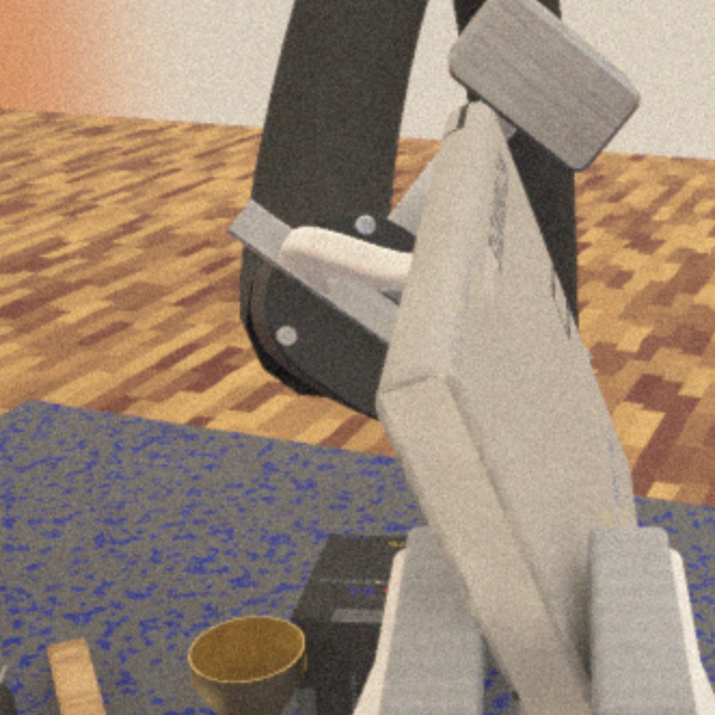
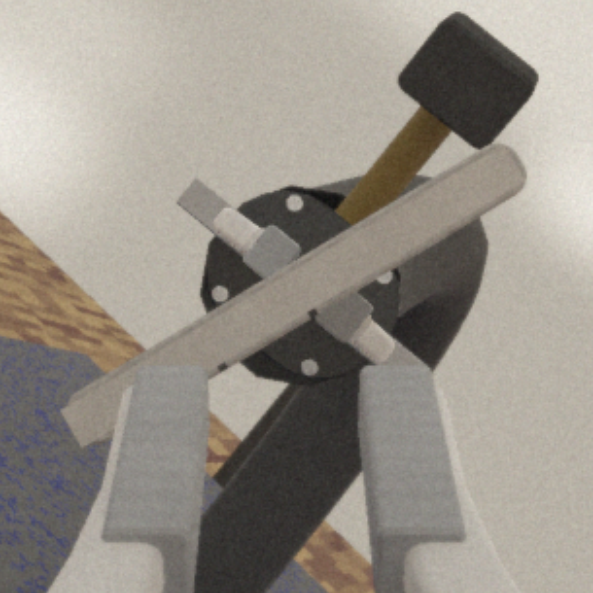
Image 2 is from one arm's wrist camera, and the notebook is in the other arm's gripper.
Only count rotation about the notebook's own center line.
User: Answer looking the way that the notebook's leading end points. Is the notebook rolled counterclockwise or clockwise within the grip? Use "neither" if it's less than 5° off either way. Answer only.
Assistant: Counterclockwise
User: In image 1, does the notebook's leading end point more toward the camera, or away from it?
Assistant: Away
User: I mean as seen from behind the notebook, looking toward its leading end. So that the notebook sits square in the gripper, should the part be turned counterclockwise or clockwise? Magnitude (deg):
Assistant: 19.8° clockwise
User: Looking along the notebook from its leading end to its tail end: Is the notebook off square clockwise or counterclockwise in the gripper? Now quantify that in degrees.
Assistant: 19.8° clockwise
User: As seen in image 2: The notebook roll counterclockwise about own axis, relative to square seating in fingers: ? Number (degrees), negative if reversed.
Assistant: -19.8
